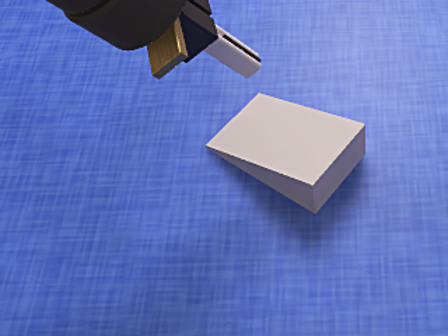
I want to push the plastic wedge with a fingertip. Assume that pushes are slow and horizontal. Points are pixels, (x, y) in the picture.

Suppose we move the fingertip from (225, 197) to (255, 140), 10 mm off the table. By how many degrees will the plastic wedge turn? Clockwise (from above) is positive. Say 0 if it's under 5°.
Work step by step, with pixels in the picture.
In the picture, it goes mostly up.
The center of mass is at (299, 150).
The push's line passes left of the center of mass.
Pushing up, left of the center of mass, turns it clockwise.
Answer: 25
